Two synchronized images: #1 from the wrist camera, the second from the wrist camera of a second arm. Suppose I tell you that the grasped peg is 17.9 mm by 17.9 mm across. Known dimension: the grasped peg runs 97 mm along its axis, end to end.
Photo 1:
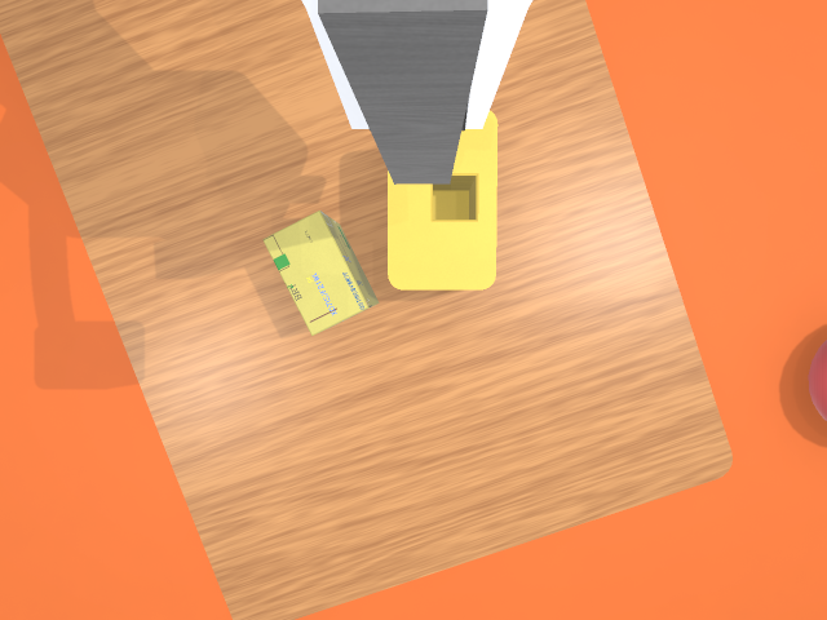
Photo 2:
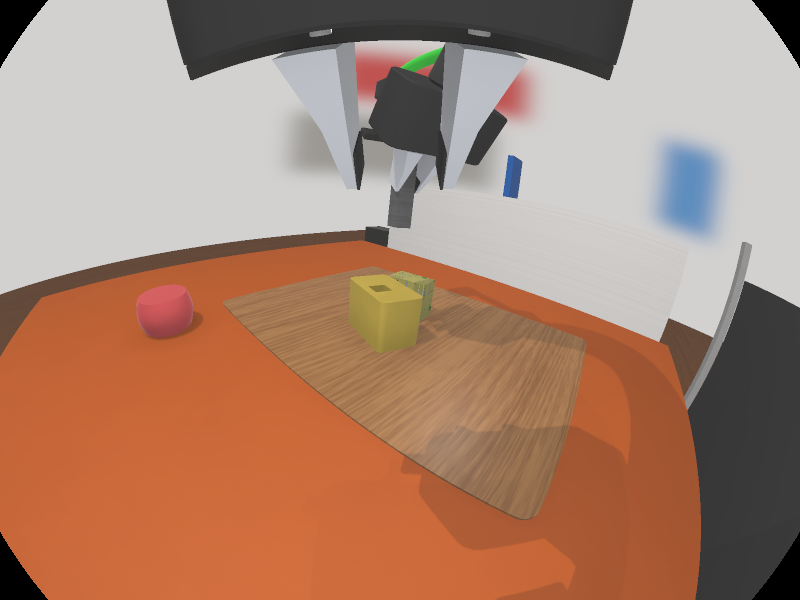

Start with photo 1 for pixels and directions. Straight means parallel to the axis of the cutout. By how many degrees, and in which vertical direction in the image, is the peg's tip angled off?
2° up
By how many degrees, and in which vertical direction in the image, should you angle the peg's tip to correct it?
2° down
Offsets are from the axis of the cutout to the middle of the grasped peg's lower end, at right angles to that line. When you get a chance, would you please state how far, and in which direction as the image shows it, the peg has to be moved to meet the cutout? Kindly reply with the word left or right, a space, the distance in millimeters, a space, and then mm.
right 15.0 mm
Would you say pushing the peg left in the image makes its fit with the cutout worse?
Yes
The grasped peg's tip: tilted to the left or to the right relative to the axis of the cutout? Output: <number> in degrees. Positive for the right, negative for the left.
1
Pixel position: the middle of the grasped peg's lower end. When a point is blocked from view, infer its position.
(422, 155)
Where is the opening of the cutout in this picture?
(454, 197)
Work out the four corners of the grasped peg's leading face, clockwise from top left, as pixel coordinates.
(393, 126), (450, 126), (449, 183), (394, 184)
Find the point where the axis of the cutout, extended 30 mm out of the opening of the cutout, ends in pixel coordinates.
(459, 183)
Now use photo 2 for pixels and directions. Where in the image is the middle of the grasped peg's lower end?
(398, 226)
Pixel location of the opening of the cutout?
(380, 287)
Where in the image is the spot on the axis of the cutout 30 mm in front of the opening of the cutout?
(382, 261)
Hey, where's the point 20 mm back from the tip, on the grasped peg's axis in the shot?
(400, 208)
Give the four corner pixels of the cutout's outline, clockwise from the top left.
(367, 285), (384, 283), (393, 290), (376, 291)
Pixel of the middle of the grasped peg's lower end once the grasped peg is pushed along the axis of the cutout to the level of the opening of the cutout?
(392, 286)
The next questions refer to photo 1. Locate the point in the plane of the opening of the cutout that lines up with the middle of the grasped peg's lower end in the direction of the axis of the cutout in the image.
(422, 196)
